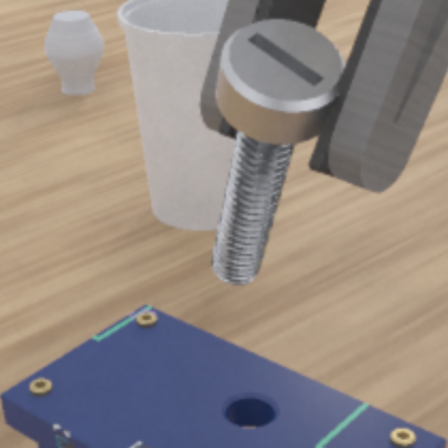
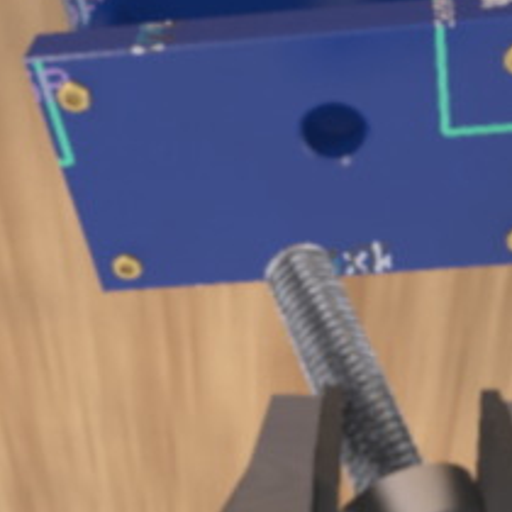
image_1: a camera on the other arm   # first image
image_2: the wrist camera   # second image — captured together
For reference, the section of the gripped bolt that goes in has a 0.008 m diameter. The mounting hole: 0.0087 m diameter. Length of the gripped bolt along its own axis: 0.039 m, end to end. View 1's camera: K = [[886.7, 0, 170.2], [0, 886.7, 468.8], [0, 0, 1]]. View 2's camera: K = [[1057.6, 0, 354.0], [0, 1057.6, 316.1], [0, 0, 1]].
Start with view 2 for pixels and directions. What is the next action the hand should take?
Tilt the gripped bolt's tail end 22° left and 9° closer to the camera, pivoting on its tip. Shift the gripped bolt 3.3 mm right and 1.2 mm closer to the camera. Then guide it straight in.
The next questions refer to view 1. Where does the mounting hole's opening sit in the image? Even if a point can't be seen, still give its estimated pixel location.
x=250, y=409
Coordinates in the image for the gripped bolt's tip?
x=235, y=266
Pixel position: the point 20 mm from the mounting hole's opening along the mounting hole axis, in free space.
x=253, y=313
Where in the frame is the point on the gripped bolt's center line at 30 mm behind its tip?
x=271, y=119
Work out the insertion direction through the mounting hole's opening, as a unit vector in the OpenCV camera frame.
[0.04, 0.74, 0.67]
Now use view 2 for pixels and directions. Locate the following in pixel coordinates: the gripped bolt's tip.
x=296, y=266
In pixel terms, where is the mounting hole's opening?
x=334, y=134
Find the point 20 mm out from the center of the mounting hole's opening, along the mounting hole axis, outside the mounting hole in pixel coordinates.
x=328, y=222
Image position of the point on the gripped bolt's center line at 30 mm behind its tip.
x=390, y=479
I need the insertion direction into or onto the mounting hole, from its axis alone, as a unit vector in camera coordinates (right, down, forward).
[0.02, -0.66, 0.75]
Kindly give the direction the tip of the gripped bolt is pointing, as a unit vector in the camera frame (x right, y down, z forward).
[-0.35, -0.74, 0.57]
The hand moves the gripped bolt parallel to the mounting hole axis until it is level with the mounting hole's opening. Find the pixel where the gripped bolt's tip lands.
x=309, y=139
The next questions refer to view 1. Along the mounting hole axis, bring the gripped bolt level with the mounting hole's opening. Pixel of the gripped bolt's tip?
x=233, y=403
